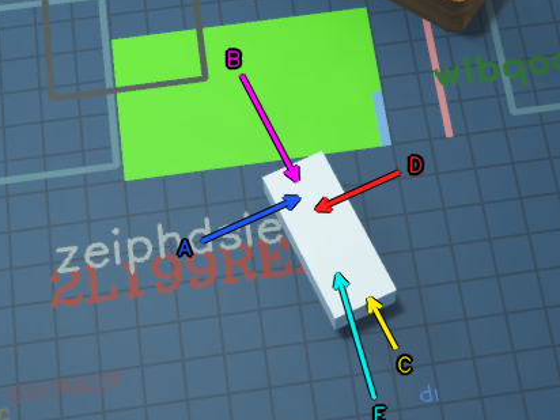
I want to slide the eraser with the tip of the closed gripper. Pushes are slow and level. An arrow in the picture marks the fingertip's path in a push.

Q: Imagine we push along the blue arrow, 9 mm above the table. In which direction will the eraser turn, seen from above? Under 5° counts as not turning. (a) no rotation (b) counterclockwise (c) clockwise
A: c
